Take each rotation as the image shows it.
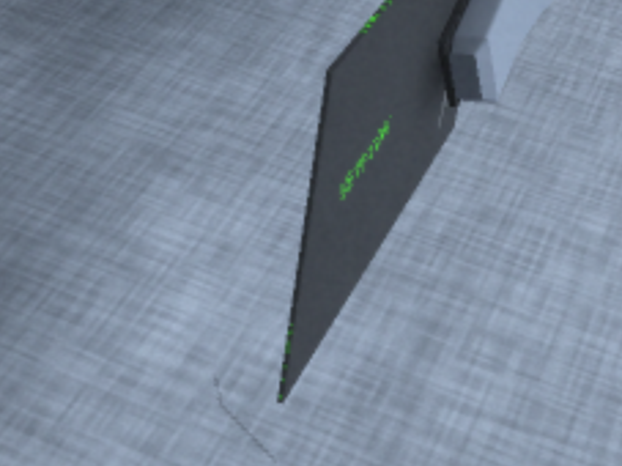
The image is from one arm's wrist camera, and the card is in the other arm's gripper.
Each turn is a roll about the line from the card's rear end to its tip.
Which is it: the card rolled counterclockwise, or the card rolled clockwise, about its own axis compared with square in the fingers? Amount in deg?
Clockwise, 15°
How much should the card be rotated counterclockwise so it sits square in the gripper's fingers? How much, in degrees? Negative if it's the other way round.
15
